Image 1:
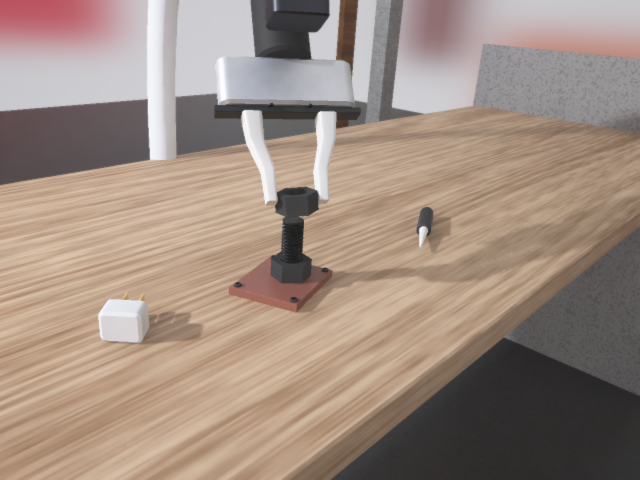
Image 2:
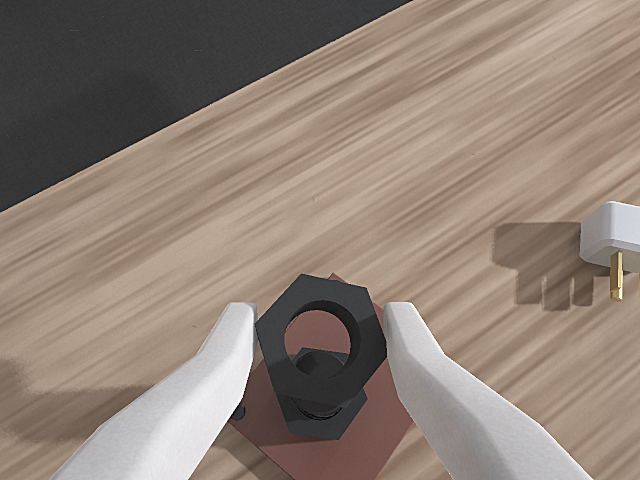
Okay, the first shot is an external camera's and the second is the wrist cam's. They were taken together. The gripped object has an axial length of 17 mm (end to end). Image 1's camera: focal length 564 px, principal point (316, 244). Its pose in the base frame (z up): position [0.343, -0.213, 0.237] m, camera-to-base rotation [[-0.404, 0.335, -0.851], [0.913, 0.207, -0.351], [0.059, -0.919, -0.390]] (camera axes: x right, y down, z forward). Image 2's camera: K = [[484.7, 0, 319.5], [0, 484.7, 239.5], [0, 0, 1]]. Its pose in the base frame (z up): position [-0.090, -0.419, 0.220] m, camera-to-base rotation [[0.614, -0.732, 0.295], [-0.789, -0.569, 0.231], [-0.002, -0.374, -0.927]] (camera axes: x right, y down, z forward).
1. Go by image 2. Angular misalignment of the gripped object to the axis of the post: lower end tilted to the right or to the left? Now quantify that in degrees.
Left, 6°
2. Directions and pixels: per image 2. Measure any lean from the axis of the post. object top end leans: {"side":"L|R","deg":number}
{"side":"R","deg":6}
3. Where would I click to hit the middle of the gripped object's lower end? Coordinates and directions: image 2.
(316, 344)
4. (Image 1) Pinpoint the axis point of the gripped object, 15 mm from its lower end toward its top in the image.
(295, 194)
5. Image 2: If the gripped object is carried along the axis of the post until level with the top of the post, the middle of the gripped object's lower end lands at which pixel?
(316, 350)
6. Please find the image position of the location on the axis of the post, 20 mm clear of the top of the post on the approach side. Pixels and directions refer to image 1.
(294, 197)
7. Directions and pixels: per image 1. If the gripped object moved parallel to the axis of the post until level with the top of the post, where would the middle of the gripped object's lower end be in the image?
(296, 223)
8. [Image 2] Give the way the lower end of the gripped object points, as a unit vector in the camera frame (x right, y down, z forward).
[-0.10, 0.30, 0.95]
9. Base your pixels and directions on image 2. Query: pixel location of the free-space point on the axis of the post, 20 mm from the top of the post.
(319, 374)
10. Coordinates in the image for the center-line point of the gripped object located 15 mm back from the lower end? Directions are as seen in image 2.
(322, 339)
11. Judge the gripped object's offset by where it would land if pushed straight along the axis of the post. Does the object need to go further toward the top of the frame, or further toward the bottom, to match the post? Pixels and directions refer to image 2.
Further toward the bottom
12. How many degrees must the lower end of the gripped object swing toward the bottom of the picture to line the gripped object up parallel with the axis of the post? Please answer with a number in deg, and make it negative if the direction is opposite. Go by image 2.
+5
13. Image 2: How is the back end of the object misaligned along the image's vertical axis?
Tilted down
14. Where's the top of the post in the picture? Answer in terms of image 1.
(293, 219)
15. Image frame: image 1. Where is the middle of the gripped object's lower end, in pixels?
(297, 211)
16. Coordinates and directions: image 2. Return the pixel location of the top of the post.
(319, 381)
